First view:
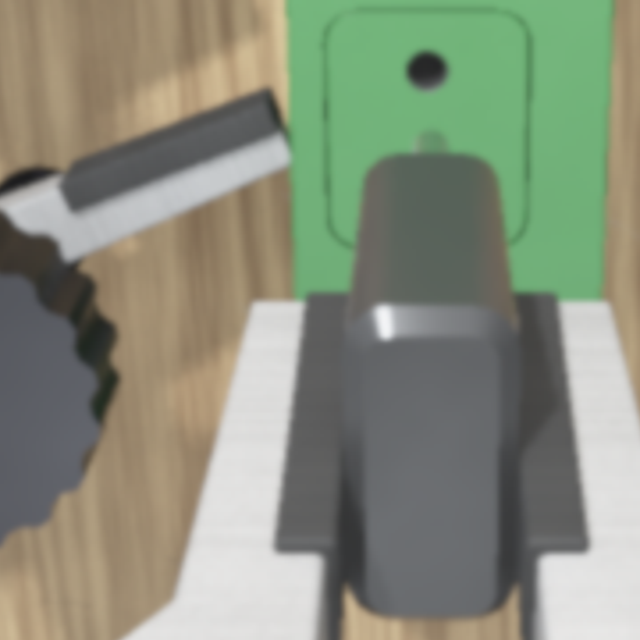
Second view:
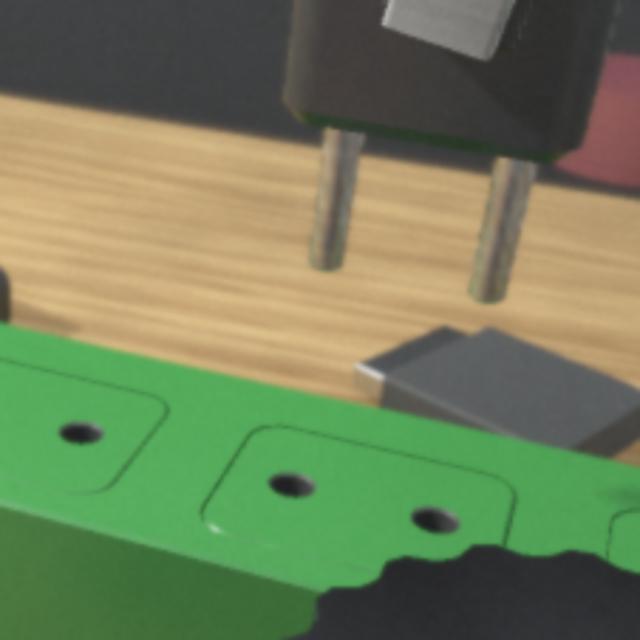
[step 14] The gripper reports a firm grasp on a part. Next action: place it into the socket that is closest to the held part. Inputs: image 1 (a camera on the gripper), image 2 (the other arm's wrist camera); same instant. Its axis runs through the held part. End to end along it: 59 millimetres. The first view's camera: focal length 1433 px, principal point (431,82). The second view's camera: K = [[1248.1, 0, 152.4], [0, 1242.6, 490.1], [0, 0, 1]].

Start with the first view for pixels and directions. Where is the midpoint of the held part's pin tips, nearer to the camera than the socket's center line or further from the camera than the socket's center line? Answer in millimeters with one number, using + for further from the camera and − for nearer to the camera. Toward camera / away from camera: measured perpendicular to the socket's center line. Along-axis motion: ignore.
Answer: 0
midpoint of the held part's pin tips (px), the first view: (431,215)
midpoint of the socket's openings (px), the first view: (427,133)
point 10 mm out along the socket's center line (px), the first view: (427,157)
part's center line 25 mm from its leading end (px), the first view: (431,305)
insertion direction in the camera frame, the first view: [0.00, -0.30, 0.95]
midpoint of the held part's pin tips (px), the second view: (403,282)
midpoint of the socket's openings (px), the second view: (362,502)
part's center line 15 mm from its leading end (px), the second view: (426,156)
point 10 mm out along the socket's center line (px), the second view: (374,436)
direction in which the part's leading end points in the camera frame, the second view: [-0.06, 0.84, 0.54]
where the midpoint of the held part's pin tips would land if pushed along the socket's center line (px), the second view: (363,500)
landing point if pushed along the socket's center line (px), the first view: (431,133)
